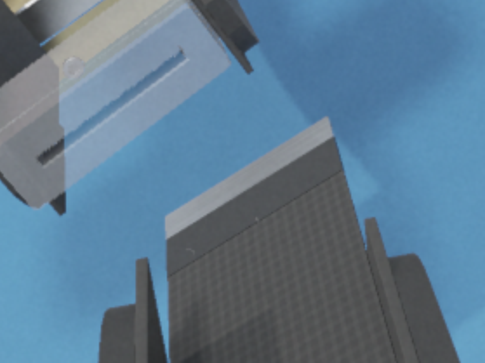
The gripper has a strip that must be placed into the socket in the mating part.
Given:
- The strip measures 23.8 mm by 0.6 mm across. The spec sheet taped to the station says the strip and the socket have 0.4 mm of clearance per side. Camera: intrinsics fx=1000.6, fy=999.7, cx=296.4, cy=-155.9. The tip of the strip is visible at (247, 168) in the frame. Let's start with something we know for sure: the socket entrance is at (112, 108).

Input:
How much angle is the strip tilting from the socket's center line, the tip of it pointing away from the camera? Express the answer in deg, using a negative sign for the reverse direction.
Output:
-10
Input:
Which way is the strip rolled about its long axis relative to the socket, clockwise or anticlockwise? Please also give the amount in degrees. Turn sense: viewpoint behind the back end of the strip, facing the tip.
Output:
0°
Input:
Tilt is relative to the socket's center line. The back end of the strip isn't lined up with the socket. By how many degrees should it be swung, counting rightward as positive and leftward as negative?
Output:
+8°
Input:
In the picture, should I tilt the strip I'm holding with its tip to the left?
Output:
Yes
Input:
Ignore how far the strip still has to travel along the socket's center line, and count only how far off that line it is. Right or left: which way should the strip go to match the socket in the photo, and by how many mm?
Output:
Left, 14.7 mm
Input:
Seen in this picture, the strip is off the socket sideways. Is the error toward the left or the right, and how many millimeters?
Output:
Toward the right, 14.7 mm
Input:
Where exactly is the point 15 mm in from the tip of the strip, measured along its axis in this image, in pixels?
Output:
(259, 257)
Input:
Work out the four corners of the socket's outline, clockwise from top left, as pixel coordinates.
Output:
(36, 159), (180, 51), (186, 59), (43, 166)
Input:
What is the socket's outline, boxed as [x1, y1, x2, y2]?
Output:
[36, 51, 186, 166]
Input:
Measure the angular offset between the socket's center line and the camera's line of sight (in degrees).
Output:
23
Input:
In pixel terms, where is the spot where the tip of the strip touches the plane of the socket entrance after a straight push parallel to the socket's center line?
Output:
(217, 94)
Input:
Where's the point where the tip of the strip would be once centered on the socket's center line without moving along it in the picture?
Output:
(123, 187)
